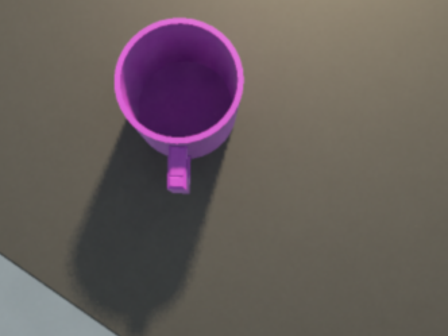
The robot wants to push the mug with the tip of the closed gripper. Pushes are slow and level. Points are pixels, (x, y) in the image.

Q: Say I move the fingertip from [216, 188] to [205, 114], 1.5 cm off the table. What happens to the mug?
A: It slides, and turns counterclockwise by about 25° (seen from above).
